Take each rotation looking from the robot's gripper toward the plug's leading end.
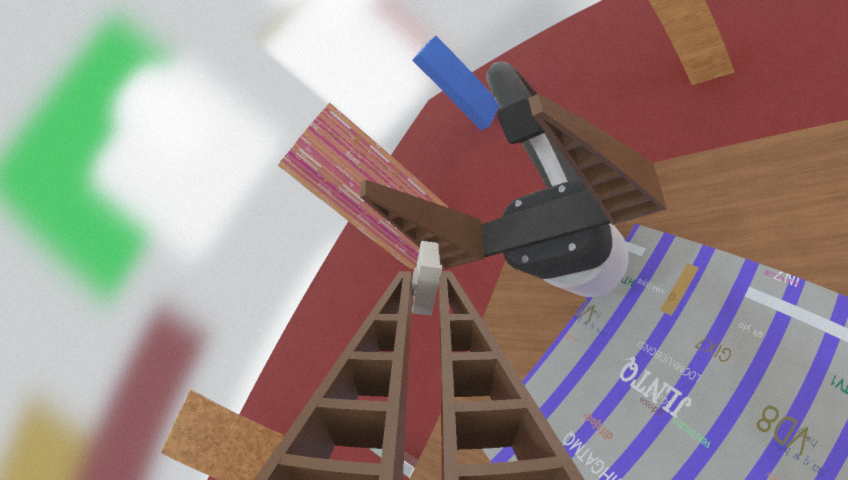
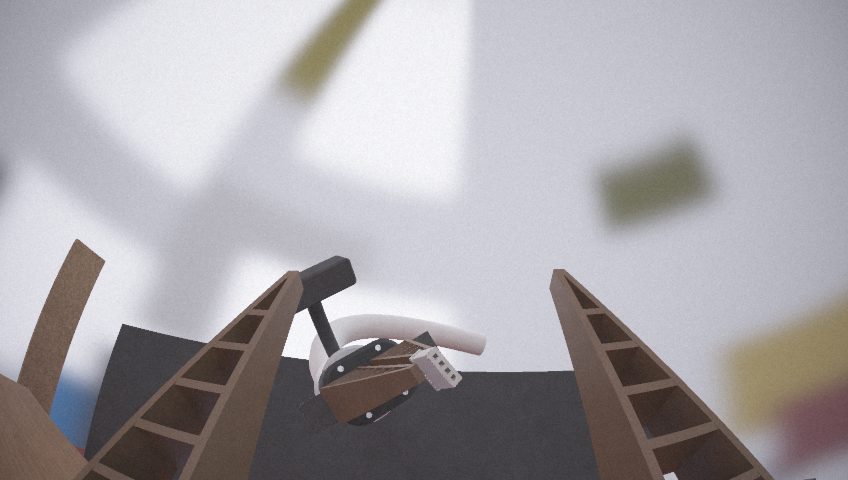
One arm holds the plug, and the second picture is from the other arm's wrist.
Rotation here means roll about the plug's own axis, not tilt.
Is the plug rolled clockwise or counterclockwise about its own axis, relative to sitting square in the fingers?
Clockwise
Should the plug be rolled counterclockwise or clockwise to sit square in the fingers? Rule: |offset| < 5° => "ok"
Counterclockwise
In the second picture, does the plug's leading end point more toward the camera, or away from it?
Toward
